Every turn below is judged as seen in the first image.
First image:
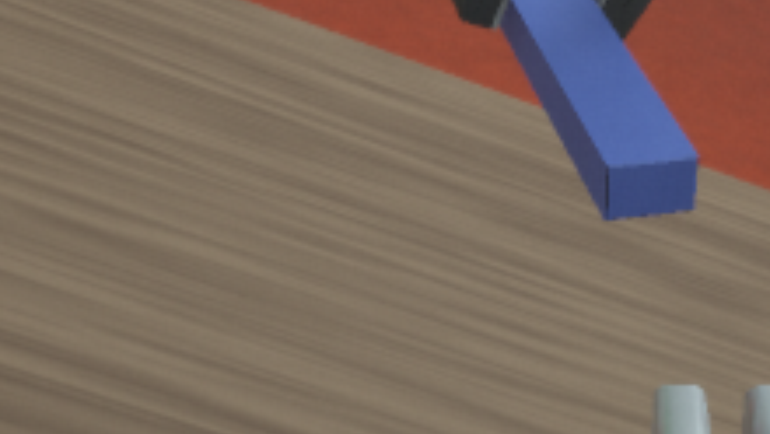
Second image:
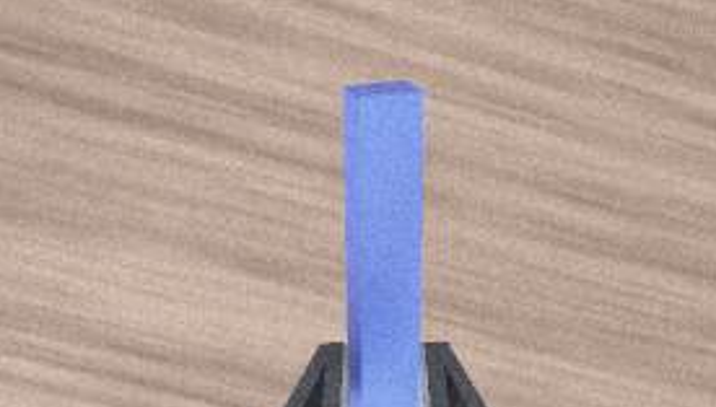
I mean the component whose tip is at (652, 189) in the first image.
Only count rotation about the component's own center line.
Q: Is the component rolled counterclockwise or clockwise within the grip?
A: counterclockwise
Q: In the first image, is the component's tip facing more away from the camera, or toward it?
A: toward
